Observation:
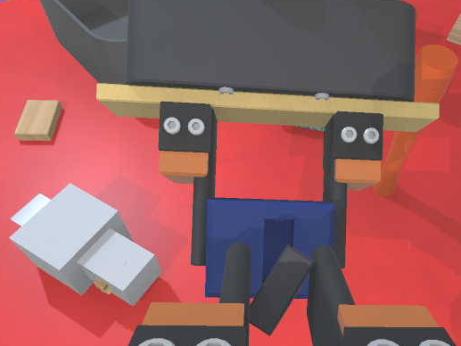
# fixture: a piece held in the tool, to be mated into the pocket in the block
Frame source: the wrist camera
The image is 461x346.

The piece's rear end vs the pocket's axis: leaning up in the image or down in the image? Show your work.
Leading end at (285, 285)
20 mm back along its center line: (278, 289)
If it were straight, that would be at (292, 305)
The difference has a component of 15.4 px up in the image
At about 4.2 px/mm, that's 15.4 / 4.2 = 3.7 mm
Its rear end leans asin(3.7 / 20) = 11° that way, so its leading end points down in the image
Answer: up
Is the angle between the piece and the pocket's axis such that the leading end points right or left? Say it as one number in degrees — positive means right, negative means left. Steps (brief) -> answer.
Leading end at (285, 285)
20 mm back along its center line: (278, 289)
If it were straight, that would be at (292, 305)
The difference has a component of 13.0 px left
At about 4.27 px/mm, that's 13.0 / 4.27 = 3.0 mm
Its rear end leans asin(3.0 / 20) = 9° that way, so its leading end points right
Answer: 9
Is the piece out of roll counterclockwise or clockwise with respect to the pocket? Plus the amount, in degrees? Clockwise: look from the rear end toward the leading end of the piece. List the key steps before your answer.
Across its leading end, its midline runs from (275, 279) to (295, 291)
Matched to the pocket, that would run from (274, 284) to (297, 285)
So it's rolled about 30° clockwise
Answer: clockwise, 30 degrees
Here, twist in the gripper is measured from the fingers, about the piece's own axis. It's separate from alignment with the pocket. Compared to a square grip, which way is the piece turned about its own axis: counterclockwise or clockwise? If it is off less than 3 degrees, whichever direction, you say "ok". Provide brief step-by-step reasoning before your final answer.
Across its leading end, its midline runs from (275, 279) to (295, 291)
Square in the fingers, that would run from (274, 285) to (297, 285)
So it's rolled about 30° clockwise
Answer: clockwise
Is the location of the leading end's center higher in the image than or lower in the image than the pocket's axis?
lower
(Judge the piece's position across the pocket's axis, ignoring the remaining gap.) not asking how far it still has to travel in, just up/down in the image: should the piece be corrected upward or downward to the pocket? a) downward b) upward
b
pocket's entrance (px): (278, 252)
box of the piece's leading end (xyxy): [258, 250, 313, 320]
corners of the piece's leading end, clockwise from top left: (293, 250), (313, 262), (278, 320), (258, 308)
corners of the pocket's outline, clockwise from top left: (264, 218), (294, 219), (291, 285), (262, 285)
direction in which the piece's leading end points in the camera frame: [0.06, 0.10, 0.99]
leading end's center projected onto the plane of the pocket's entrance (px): (280, 269)
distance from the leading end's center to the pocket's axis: 5.7 mm
